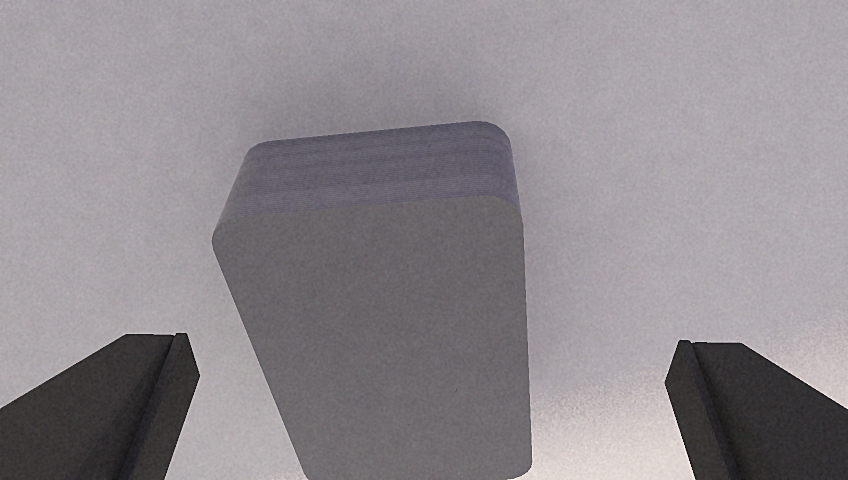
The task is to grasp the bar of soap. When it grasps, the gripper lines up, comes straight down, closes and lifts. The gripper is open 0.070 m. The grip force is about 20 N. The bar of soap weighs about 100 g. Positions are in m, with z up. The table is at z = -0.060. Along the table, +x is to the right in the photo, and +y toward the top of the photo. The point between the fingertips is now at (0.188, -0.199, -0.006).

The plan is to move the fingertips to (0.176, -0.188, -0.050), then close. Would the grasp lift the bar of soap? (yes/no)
no

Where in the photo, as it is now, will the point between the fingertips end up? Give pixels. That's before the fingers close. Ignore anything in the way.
(371, 139)

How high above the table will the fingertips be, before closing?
0.010 m

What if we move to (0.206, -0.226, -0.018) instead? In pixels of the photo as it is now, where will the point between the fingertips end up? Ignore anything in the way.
(528, 409)

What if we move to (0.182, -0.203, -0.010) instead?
(396, 356)

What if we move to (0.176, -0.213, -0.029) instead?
(366, 318)

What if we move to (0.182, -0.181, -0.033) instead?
(400, 156)

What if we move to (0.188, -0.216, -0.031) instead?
(432, 319)

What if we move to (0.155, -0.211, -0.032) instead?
(257, 291)

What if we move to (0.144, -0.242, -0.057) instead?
(252, 315)
